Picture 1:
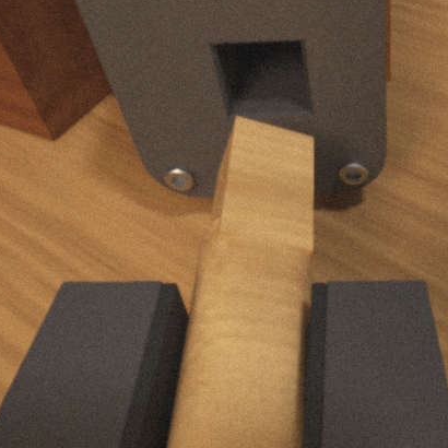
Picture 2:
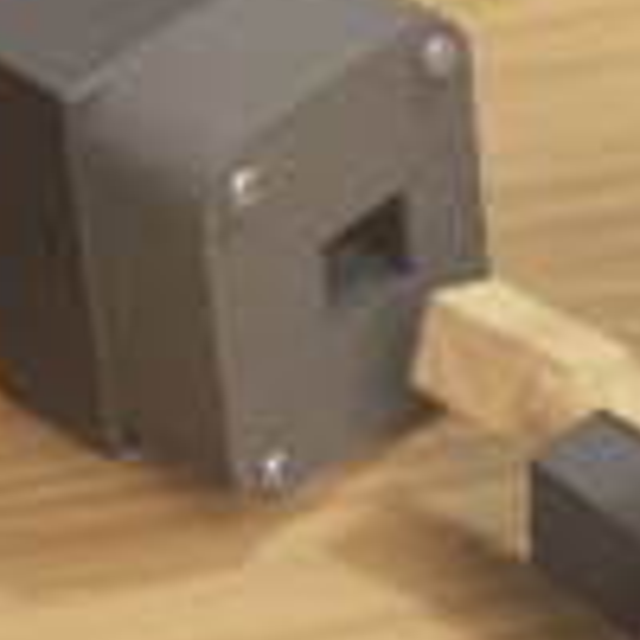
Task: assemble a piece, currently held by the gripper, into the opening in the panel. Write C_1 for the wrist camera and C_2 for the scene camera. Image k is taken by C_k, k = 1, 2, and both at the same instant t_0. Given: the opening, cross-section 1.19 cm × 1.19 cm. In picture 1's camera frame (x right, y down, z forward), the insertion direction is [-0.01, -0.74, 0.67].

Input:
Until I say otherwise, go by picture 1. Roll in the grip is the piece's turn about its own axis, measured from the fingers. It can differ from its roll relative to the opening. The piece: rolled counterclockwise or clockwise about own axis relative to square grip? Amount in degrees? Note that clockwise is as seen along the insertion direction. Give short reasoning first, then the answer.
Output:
Across its tip, its midline runs from (229, 143) to (299, 162)
Square in the fingers, that would run from (228, 154) to (301, 152)
So it's rolled about 22° clockwise
So: clockwise, 22 degrees
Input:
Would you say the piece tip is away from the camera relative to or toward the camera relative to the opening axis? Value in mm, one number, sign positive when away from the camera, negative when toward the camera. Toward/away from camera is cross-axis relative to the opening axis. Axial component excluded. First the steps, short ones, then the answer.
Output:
Picture 1: tip at (265, 153), opening at (264, 81)
Picture 2: tip at (449, 329), opening at (368, 262)
Let g be the gap along the axis, d the offset away from picture 1's camera, and s the offset to the right in picture 1
s ≈ 1.6 mm
In picture 1 it looks 9.3 mm out along the axis: 0.59 g + 0.81 d - 0.01 s = 9.3
In picture 2 it looks 1.9 mm across the axis (down is positive): 0.82 d - 0.58 s = 1.9
Solving: g = 11.1 mm, d = 3.4 mm
So: 3.4
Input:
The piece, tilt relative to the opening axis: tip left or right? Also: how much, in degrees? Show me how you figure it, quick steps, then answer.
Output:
Tip at (265, 153)
30 mm back along its center line: (248, 347)
If it were straight, that would be at (237, 348)
The difference has a component of 10.3 px right
At about 9.84 px/mm, that's 10.3 / 9.84 = 1.0 mm
Its back end leans asin(1.0 / 30) = 2° that way, so its tip points left
So: left, 2 degrees
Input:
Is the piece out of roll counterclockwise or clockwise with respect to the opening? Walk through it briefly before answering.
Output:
Across its tip, its midline runs from (229, 143) to (299, 162)
Matched to the opening, that would run from (228, 155) to (301, 151)
So it's rolled about 24° clockwise
So: clockwise
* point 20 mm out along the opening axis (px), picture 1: (248, 178)
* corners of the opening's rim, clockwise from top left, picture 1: (214, 47), (300, 43), (309, 113), (231, 116)
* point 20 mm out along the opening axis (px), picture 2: (504, 339)
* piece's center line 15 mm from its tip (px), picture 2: (556, 385)
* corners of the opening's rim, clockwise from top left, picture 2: (324, 247), (402, 192), (410, 277), (333, 332)
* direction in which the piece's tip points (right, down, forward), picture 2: [-0.79, -0.41, 0.46]
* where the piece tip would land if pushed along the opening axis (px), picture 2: (375, 287)
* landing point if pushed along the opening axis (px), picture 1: (272, 103)
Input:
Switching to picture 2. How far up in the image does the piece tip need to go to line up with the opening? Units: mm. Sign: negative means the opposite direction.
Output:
1.9
